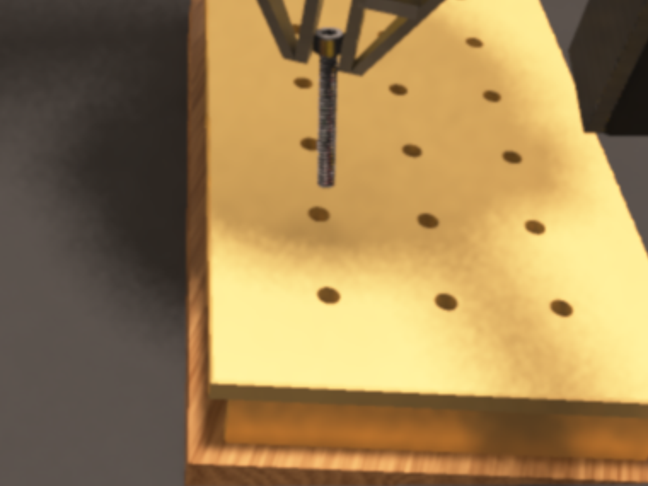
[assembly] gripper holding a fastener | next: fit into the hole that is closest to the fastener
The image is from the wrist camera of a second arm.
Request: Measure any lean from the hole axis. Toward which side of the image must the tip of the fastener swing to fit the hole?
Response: Left

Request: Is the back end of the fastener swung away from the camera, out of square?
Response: Yes

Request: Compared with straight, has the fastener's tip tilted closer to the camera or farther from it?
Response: Closer to the camera.

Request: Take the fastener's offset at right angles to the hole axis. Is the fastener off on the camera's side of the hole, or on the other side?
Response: the other side

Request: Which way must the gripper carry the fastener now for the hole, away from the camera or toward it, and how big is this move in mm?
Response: Toward the camera, 2.2 mm.

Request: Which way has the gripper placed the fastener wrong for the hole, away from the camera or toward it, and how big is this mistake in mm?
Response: Away from the camera, 2.2 mm.
